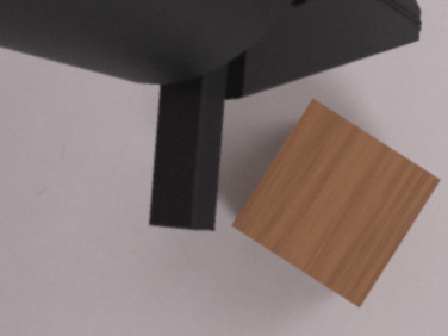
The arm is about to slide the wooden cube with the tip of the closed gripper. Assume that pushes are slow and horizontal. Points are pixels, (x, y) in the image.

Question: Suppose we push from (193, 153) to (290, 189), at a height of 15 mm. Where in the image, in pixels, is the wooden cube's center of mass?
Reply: (329, 203)

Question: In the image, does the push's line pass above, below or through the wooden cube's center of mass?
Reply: Through it

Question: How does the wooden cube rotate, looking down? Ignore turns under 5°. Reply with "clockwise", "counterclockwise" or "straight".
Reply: straight
